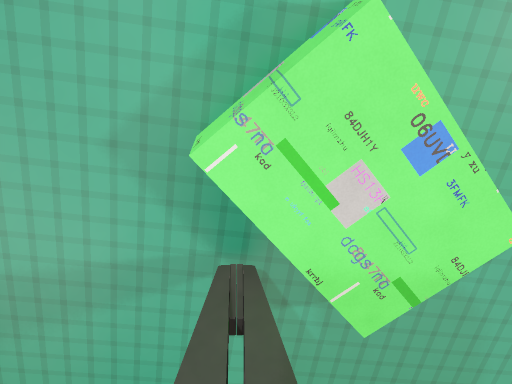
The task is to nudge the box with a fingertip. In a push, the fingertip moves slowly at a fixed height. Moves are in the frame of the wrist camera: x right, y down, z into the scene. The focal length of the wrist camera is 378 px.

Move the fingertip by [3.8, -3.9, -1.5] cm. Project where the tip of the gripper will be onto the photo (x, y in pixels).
[340, 172]

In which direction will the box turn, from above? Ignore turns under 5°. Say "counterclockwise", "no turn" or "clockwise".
clockwise

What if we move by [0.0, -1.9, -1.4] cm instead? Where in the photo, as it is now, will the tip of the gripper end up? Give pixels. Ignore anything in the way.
[234, 228]

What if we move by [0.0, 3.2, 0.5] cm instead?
[237, 345]

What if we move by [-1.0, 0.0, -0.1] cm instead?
[209, 272]

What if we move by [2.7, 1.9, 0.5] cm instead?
[303, 316]
